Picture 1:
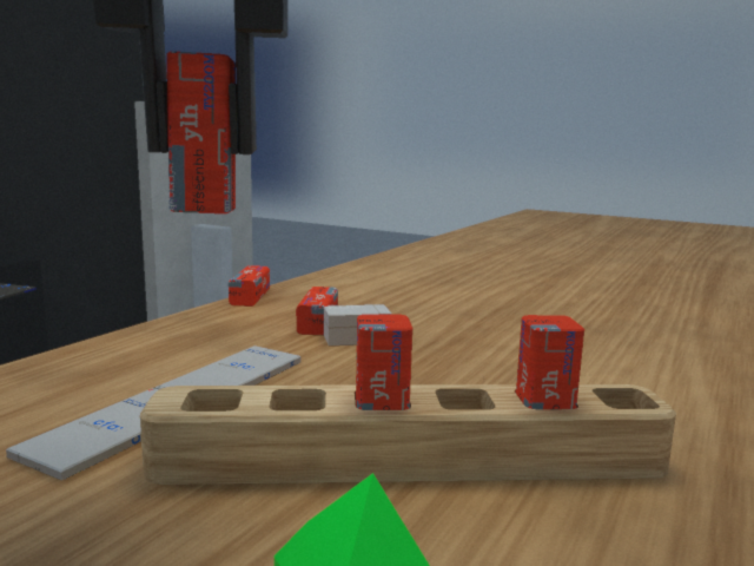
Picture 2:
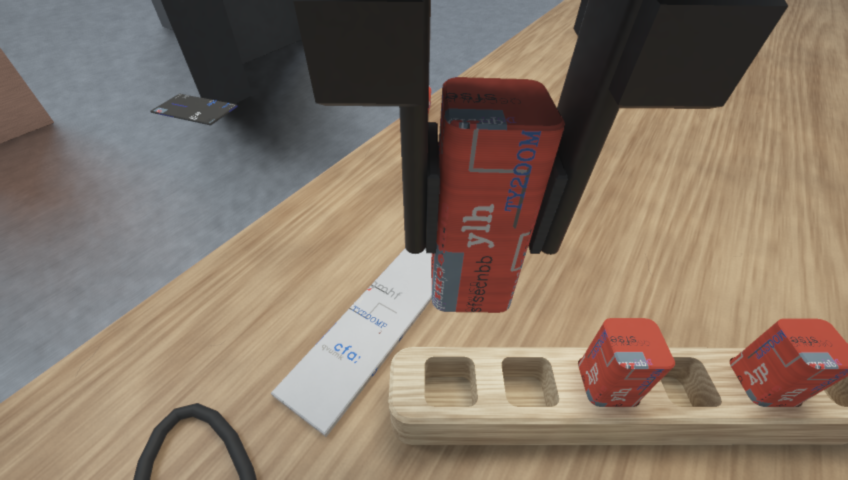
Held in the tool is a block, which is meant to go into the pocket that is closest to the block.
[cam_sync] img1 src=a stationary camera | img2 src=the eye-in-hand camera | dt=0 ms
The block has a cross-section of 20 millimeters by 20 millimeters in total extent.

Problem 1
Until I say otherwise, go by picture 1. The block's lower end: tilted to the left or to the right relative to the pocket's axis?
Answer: Left
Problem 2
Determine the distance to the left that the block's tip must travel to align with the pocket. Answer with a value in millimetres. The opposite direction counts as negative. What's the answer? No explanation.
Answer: -1
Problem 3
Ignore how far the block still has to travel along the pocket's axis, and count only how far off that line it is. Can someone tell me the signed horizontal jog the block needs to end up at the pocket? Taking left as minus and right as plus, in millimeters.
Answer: +1 mm
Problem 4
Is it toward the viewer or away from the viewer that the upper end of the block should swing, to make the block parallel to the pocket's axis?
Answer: Toward
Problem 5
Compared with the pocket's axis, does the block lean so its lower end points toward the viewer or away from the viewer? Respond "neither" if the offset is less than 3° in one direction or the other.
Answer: neither
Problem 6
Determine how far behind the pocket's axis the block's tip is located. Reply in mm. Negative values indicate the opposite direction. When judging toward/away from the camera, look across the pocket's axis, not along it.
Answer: -6
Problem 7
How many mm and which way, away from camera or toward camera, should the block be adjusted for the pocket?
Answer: 6 mm away from the camera.
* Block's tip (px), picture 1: (203, 210)
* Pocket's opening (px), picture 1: (212, 399)
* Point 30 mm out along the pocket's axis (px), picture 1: (210, 323)
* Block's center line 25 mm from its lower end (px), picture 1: (203, 136)
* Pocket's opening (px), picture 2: (450, 380)
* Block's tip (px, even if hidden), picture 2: (468, 282)
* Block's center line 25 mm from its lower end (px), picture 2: (481, 210)
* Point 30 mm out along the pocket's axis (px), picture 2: (455, 343)
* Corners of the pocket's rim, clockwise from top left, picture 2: (424, 356), (474, 356), (478, 406), (424, 406)
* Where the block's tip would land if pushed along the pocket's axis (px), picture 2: (452, 396)
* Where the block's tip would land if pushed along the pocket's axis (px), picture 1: (210, 406)
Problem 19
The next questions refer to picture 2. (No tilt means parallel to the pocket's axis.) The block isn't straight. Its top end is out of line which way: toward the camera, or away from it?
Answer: away
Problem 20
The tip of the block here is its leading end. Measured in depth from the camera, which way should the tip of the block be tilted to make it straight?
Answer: Away from the camera
